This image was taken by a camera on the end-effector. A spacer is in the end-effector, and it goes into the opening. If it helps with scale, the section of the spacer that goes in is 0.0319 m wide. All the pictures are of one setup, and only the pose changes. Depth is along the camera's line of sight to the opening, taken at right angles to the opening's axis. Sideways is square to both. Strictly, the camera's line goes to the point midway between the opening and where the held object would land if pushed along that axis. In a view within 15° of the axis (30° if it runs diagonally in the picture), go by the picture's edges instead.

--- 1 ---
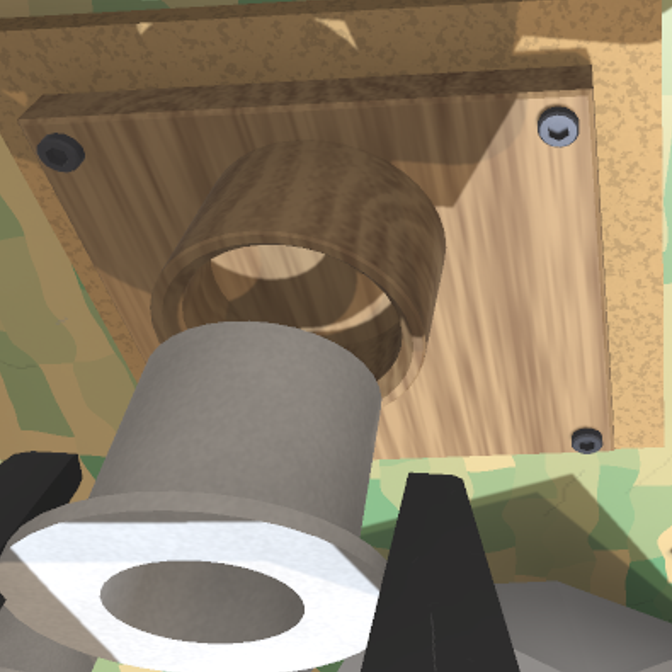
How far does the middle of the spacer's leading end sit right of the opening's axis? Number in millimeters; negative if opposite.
0
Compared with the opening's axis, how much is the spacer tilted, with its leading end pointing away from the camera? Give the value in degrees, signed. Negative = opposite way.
-3
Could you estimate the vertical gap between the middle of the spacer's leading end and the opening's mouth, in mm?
9 mm

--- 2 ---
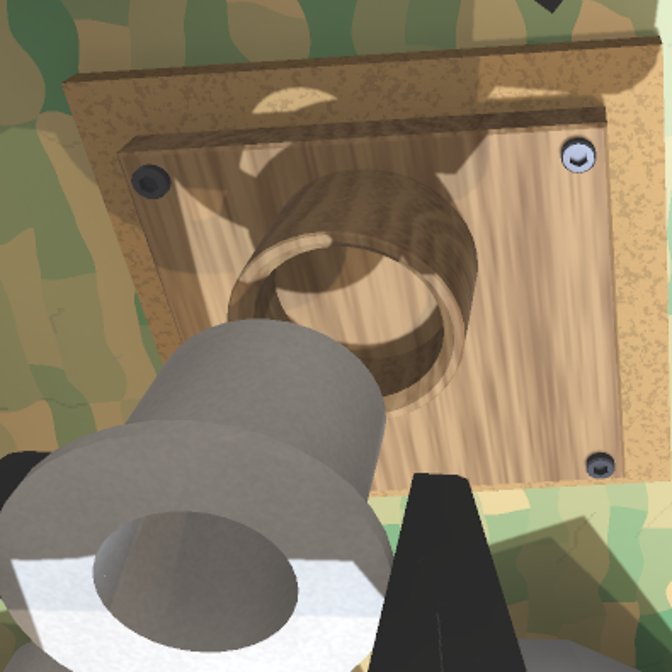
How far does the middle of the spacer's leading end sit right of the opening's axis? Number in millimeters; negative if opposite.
-6
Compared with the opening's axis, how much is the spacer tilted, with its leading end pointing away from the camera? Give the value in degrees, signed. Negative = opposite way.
3
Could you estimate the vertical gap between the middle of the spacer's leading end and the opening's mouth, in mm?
23 mm

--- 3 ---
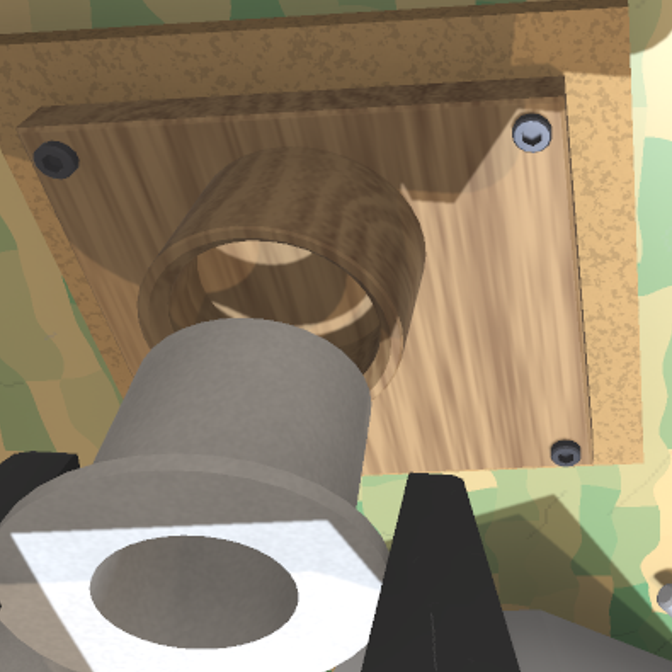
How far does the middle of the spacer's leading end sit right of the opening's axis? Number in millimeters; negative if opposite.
2
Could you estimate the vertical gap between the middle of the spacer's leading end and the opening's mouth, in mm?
12 mm

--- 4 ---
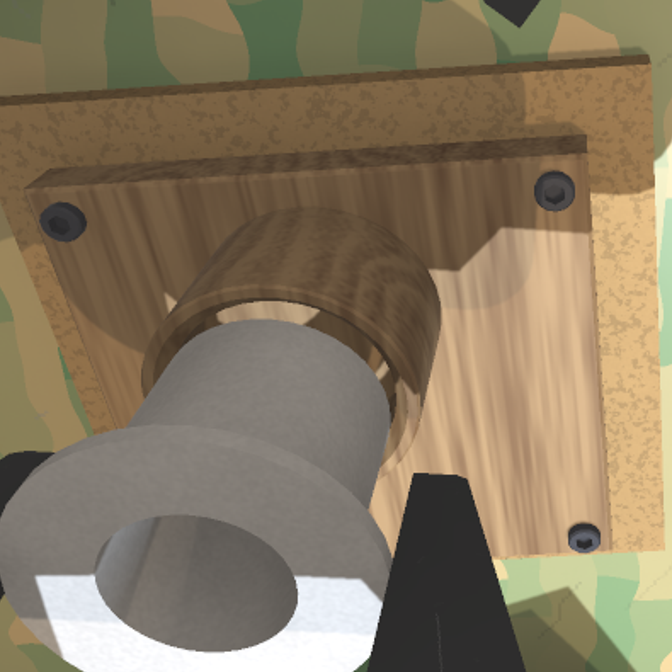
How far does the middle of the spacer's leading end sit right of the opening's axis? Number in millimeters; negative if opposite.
0
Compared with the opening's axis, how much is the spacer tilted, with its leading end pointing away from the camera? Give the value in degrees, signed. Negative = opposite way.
0
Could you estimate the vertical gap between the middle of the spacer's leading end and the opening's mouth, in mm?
2 mm
